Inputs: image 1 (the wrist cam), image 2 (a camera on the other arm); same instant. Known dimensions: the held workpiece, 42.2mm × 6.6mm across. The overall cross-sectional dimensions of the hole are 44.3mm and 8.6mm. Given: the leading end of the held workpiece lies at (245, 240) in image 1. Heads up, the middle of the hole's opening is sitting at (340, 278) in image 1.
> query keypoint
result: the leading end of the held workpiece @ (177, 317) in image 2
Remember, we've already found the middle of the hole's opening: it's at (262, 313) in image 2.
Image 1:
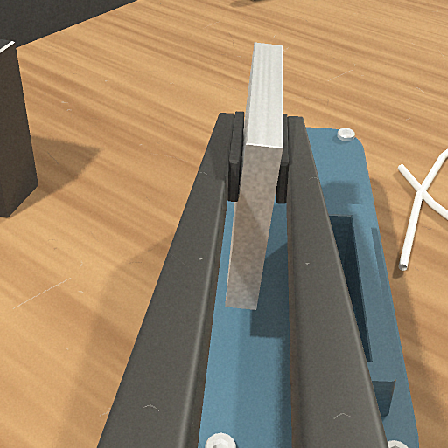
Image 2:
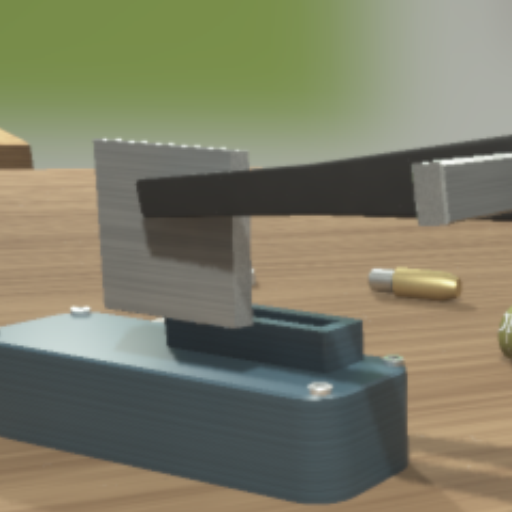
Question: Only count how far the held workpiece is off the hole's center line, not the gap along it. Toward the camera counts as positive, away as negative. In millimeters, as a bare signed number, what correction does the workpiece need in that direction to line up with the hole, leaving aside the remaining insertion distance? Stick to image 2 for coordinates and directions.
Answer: -10.5
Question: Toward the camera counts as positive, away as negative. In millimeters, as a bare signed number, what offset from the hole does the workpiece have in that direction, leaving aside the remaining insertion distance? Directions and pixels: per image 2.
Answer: 10.5
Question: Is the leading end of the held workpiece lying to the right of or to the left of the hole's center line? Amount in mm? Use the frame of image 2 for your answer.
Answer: Left, 21.3 mm
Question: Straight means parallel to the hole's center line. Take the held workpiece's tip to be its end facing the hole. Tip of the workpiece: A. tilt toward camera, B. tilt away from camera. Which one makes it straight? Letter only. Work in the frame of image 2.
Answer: B
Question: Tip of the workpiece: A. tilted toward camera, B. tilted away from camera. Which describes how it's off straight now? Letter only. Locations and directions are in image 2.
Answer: A
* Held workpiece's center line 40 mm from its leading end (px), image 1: (265, 93)
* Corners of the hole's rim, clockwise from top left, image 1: (316, 213), (350, 215), (370, 360), (327, 358)
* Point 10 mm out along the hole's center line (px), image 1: (345, 244)
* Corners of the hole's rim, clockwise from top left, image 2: (186, 306), (207, 301), (340, 320), (320, 326)
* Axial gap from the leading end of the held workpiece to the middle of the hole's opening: 1.8 mm
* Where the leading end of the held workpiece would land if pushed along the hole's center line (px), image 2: (177, 323)
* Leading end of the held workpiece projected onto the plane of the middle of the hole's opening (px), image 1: (245, 245)
